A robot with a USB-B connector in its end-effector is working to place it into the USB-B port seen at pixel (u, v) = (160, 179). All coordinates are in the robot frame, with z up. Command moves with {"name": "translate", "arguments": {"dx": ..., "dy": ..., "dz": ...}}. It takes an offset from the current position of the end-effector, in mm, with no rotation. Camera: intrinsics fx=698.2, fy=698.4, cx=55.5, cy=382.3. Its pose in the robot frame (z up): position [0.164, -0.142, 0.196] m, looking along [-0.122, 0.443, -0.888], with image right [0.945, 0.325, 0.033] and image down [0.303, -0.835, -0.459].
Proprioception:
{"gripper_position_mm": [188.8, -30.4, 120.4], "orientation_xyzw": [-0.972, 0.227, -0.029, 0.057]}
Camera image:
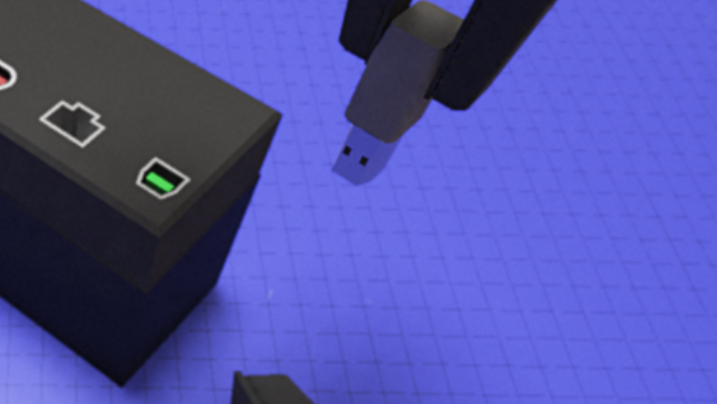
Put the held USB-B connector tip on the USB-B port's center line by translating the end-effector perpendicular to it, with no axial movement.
{"name": "translate", "arguments": {"dx": -36.0, "dy": 7.9, "dz": 0.0}}
